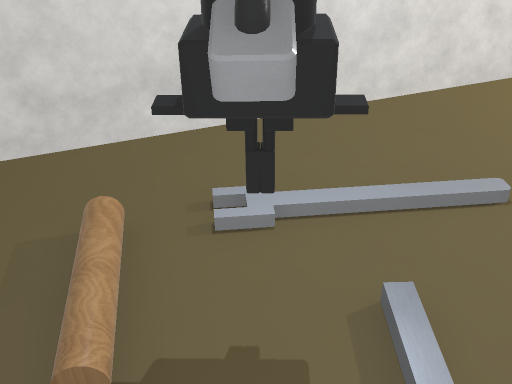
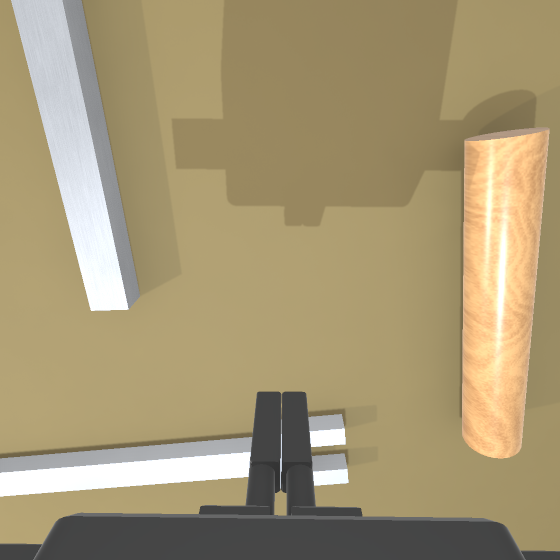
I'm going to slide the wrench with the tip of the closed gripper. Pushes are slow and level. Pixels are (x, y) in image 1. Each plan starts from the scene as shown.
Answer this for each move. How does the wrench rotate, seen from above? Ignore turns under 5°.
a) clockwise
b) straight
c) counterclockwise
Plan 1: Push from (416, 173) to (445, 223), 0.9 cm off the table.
a
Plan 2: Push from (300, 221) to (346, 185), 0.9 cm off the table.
a
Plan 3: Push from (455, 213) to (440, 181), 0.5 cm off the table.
c
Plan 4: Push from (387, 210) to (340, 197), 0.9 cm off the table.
b
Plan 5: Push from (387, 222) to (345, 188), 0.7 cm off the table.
c
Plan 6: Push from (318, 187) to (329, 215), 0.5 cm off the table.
c
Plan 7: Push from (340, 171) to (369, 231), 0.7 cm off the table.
a
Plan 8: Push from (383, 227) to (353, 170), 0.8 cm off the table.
c
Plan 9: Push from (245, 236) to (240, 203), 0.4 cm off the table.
a
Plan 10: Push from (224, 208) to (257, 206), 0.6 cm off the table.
b
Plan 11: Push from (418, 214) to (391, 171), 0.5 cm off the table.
c
